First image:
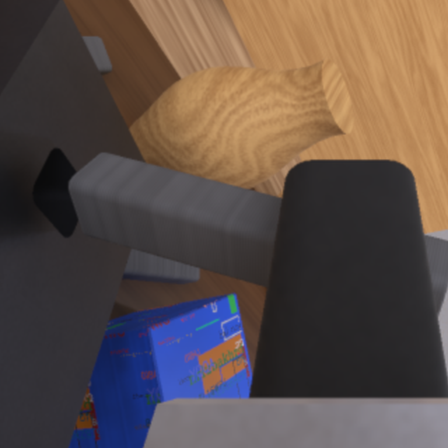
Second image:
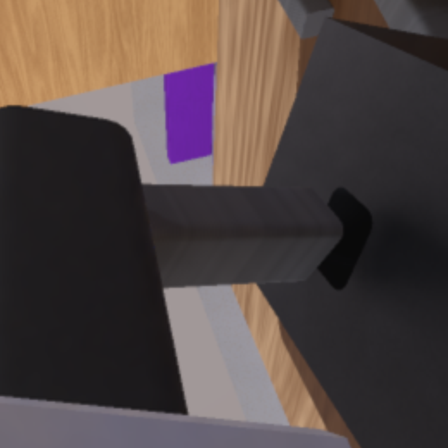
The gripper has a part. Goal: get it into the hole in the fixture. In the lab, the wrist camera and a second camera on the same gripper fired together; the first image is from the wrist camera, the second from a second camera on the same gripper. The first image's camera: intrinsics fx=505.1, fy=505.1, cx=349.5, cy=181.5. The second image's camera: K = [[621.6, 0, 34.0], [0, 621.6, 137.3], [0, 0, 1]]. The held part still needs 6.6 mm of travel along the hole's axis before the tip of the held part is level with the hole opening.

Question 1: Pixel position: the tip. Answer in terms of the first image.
[94, 193]
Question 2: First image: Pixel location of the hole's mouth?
[62, 193]
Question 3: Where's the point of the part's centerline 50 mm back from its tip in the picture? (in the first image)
[329, 257]
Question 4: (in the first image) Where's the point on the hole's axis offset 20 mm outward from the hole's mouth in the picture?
[160, 195]
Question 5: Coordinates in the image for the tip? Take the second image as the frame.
[305, 234]
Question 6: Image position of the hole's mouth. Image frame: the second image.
[339, 237]
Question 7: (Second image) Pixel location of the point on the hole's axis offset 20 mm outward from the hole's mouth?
[237, 224]
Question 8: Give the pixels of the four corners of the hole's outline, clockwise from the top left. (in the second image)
[337, 180], [377, 217], [340, 297], [306, 255]
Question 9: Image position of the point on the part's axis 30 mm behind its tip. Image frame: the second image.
[168, 236]
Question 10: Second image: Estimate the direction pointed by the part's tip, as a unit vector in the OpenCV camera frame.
[0.92, 0.05, 0.38]
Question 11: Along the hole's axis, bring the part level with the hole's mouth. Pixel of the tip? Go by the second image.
[338, 238]
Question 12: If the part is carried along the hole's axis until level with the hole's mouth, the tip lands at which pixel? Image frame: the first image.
[62, 193]
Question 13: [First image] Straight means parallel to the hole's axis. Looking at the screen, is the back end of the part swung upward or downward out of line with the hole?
downward
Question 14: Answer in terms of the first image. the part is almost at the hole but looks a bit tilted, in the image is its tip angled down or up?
its tip is angled up.
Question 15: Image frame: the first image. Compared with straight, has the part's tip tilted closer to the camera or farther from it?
Farther from the camera.
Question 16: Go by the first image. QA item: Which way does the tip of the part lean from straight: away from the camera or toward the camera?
The tip leans 8° away from the camera.
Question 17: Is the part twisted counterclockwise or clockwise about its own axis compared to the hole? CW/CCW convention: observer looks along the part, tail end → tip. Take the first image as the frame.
Clockwise
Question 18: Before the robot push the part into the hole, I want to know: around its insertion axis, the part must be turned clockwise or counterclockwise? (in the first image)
Counterclockwise
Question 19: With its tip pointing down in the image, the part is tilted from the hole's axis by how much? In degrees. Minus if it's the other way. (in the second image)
-6
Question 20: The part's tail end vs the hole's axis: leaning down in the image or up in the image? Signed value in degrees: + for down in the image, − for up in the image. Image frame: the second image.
+6
